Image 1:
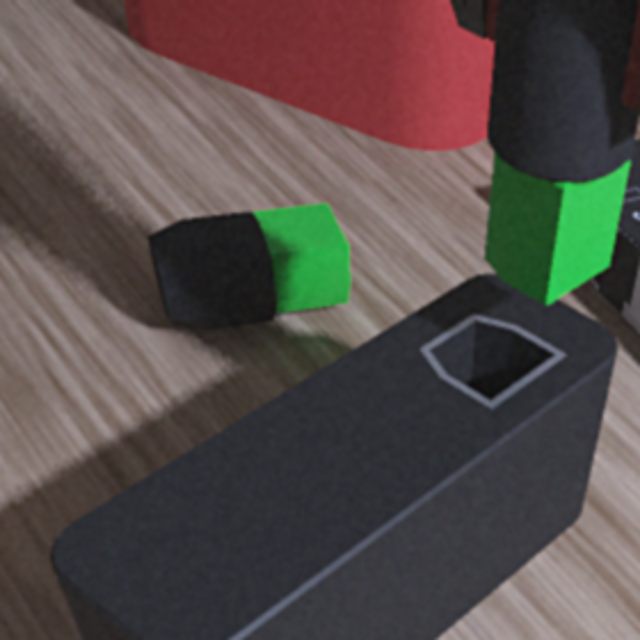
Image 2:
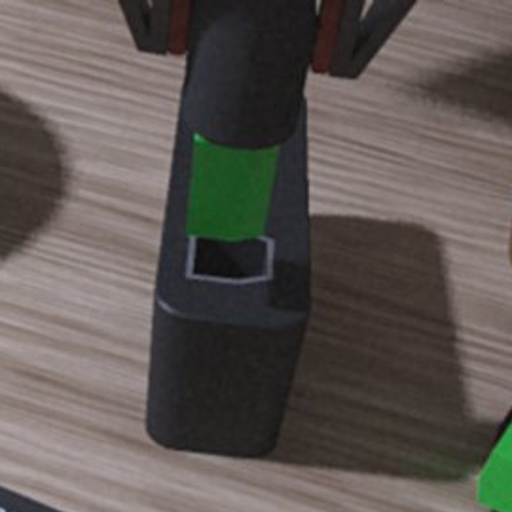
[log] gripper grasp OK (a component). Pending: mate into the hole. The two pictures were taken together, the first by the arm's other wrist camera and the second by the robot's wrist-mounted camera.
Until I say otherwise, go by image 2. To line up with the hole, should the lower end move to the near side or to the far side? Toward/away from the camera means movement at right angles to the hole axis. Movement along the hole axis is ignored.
far side
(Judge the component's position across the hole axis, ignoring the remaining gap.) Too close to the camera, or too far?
Too close.
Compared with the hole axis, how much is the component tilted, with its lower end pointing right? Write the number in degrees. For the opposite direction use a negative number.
0
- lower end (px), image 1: [541, 267]
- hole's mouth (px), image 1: [488, 356]
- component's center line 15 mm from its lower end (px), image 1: [561, 130]
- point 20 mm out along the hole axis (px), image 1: [503, 193]
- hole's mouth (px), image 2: [231, 254]
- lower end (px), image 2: [225, 215]
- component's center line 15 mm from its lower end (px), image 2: [241, 104]
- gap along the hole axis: 9.9 mm
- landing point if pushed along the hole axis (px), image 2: [216, 277]
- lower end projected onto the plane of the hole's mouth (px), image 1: [531, 341]
